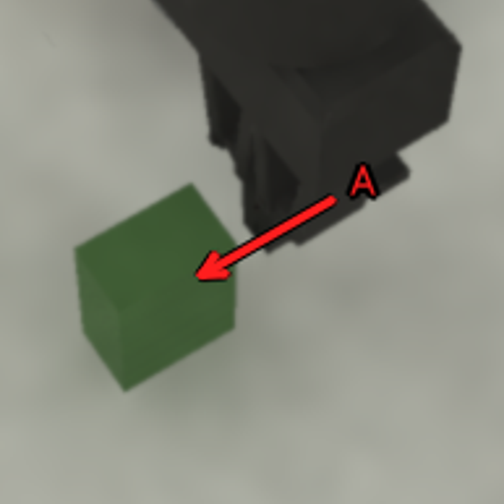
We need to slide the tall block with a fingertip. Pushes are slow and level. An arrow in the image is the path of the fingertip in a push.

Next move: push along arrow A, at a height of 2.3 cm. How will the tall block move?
It slides along with almost no turn.
